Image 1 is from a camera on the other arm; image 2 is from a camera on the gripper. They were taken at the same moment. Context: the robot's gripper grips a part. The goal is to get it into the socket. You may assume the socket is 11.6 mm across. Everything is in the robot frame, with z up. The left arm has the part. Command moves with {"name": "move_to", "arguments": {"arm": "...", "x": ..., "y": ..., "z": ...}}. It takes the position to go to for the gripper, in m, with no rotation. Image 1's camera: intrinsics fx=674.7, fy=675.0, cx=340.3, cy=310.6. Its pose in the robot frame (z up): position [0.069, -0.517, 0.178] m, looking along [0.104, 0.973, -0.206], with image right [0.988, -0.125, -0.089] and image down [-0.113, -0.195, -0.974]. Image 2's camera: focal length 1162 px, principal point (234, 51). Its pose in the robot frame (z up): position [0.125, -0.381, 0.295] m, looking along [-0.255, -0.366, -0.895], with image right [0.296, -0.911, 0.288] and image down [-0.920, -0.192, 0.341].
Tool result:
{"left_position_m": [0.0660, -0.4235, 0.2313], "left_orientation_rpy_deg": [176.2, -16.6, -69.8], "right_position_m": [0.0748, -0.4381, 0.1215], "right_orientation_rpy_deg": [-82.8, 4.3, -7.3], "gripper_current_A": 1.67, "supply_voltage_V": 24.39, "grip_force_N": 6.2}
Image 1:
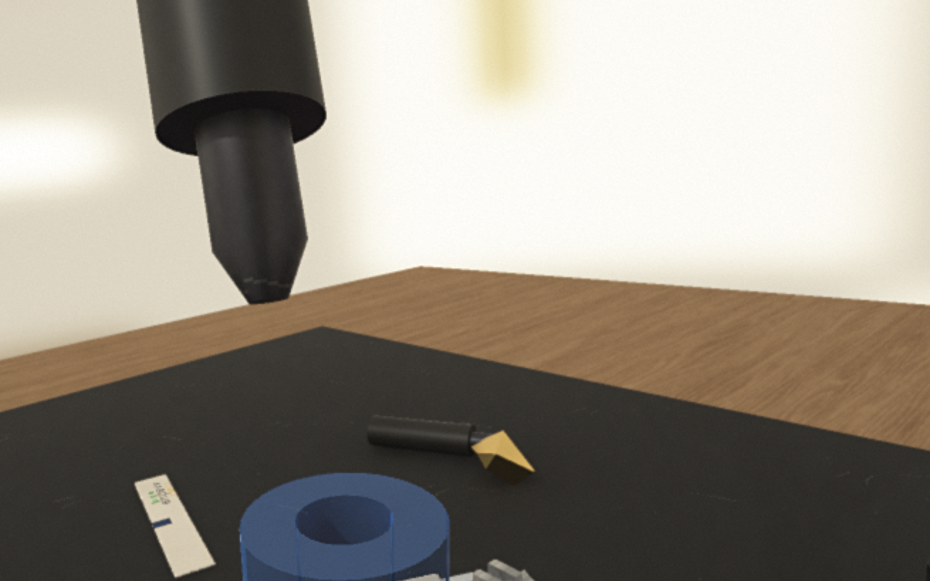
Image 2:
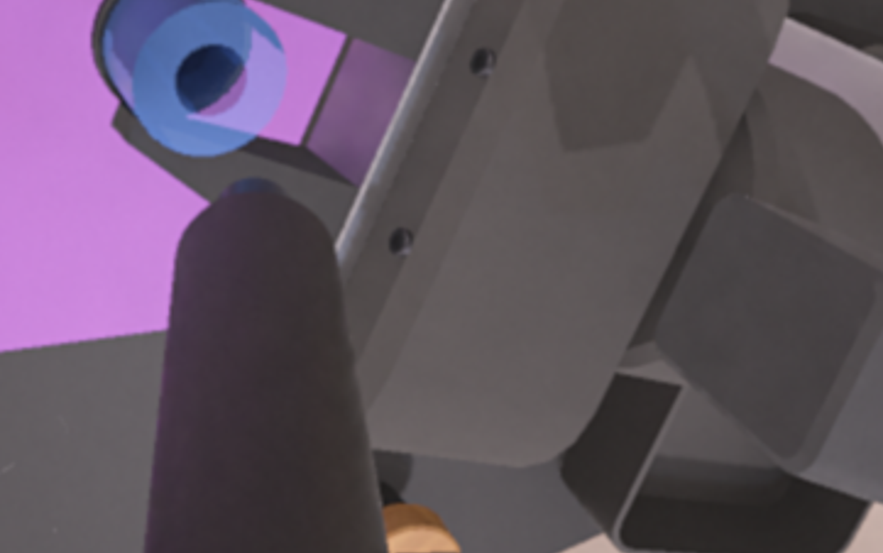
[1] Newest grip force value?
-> 6.2 N

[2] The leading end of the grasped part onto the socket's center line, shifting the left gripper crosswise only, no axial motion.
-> {"name": "move_to", "arguments": {"arm": "left", "x": 0.0735, "y": -0.4235, "z": 0.2309}}

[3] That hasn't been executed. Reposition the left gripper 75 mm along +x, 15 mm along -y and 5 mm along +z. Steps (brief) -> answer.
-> Now at [0.0660, -0.4235, 0.2313]
Move by [0.0750, -0.0150, 0.0050]
x: 0.0660 + 0.0750 = 0.1410
y: -0.4235 - 0.0150 = -0.4385
z: 0.2313 + 0.0050 = 0.2363
Answer: {"name": "move_to", "arguments": {"arm": "left", "x": 0.1410, "y": -0.4385, "z": 0.2363}}
